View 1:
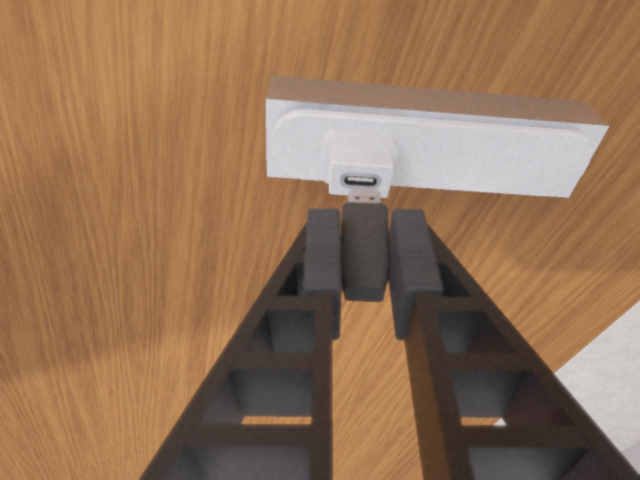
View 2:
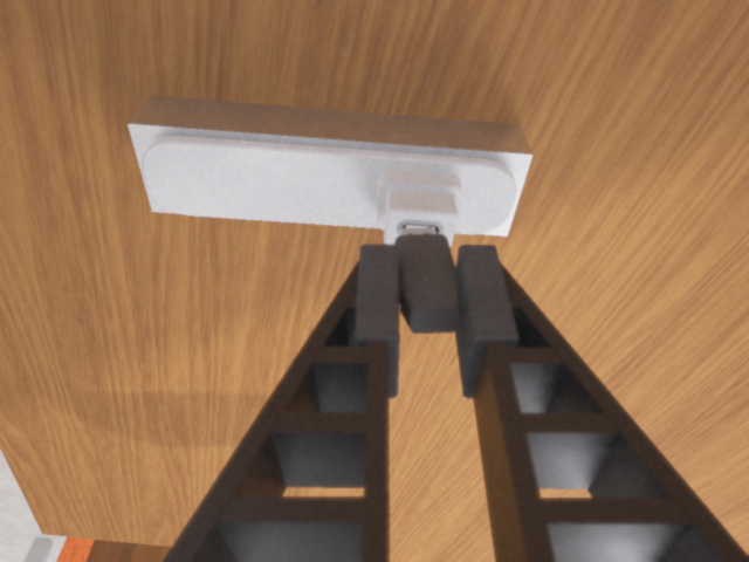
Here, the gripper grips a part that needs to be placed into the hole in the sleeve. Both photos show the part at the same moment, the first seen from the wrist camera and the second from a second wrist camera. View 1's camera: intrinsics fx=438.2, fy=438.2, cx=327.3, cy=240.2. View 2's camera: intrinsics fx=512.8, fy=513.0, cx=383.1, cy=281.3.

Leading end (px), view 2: (417,231)
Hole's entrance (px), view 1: (360,181)
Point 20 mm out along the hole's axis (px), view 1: (365,231)
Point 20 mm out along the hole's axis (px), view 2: (424,290)

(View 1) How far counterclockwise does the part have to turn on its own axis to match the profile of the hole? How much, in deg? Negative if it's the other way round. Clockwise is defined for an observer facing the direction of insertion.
-5

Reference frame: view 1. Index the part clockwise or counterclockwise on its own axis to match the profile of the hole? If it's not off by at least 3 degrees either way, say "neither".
Clockwise
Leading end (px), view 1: (364,192)
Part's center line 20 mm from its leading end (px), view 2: (427,283)
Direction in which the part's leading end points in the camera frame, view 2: [-0.04, -0.58, 0.81]

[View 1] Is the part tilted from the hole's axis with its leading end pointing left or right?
Right

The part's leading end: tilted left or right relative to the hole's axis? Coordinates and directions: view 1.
Right

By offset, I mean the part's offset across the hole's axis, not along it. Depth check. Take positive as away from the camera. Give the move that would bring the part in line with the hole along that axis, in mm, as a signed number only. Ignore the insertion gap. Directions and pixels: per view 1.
-1.7

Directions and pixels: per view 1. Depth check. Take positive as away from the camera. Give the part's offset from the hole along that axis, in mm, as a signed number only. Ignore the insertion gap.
+1.7
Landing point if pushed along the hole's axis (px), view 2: (416,224)
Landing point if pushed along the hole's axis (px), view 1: (363,186)

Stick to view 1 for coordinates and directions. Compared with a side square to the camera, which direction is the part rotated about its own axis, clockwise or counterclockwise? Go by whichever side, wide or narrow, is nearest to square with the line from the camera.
Clockwise
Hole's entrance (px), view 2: (420,229)

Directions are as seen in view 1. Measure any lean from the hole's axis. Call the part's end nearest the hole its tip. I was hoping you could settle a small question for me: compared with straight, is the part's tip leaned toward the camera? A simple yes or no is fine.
Yes

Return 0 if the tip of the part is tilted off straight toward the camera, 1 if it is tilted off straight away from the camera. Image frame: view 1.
0
